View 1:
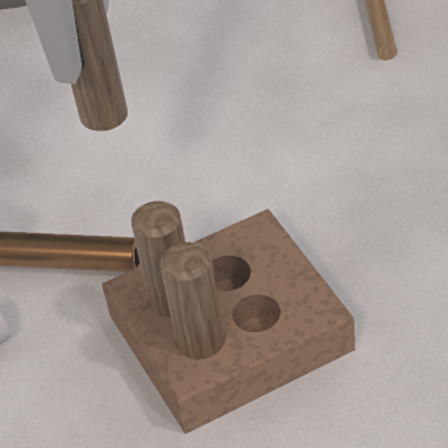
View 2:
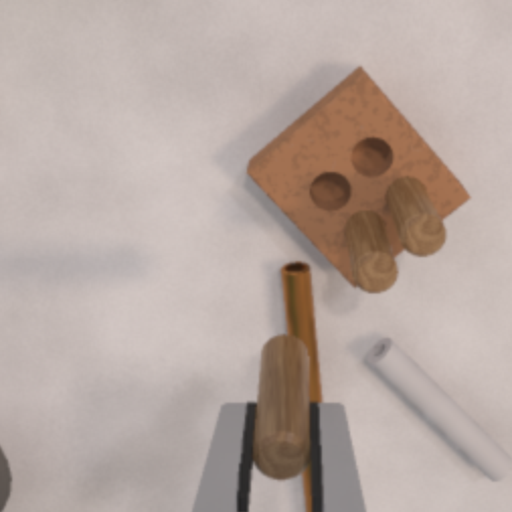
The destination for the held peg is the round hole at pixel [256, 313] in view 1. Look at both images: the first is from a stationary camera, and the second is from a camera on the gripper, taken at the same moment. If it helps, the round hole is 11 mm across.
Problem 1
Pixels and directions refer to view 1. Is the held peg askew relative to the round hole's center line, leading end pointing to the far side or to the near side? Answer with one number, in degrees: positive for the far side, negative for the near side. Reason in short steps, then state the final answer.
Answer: If it were straight, the held peg would be seen about 48° from end-on
It's seen about 49° from end-on
Its rear end leans 49 - 48 = 1° to the far side, so its leading end points to the near side
Final answer: -1

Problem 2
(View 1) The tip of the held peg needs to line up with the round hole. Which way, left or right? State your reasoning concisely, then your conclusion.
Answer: Leading end at [104, 118], round hole at [256, 313]
Gap along the axis ≈ 34.2 mm
Pushed straight in, it lands at [129, 223]
Its miss has a component of 108.3 px left
Scale that way ≈ 4.33 px/mm
Offset = 108.3 / 4.33 = 25.0 mm
Final answer: Right

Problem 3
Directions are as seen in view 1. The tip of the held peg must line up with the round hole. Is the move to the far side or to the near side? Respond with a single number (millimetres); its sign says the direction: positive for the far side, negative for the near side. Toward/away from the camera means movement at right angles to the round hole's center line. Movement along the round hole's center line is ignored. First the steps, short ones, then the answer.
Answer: View 1: leading end at [104, 118], round hole at [256, 313]
View 2: leading end at [284, 352], round hole at [372, 157]
Let g be the gap along the axis, d the offset away from view 1's camera, and s the offset to the right in view 1
s ≈ -25.0 mm
In view 1 it looks 47.0 mm out along the axis: 0.63 g + 0.77 d + 0.05 s = 47.0
In view 2 it looks -33.0 mm across the axis (right is positive): -1.0 d - 0.05 s = -33.0
Solving: g = 34.7 mm, d = 34.2 mm
Final answer: -34.2
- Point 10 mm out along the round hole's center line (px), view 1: [252, 284]
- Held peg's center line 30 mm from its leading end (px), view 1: [78, 8]
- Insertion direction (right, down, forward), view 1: [0.03, 0.63, 0.78]
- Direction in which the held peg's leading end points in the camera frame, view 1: [0.04, 0.63, 0.78]
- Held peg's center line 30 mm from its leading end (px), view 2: [281, 438]
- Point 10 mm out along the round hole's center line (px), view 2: [376, 169]
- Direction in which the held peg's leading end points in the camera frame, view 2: [0.00, -0.28, 0.96]
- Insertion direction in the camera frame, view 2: [0.00, -0.27, 0.96]
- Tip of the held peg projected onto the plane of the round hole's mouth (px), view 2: [286, 285]

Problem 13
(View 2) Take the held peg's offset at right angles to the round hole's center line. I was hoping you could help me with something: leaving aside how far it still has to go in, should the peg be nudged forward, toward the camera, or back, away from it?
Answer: forward

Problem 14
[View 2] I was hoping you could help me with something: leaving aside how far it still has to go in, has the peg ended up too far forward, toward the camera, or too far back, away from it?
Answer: back
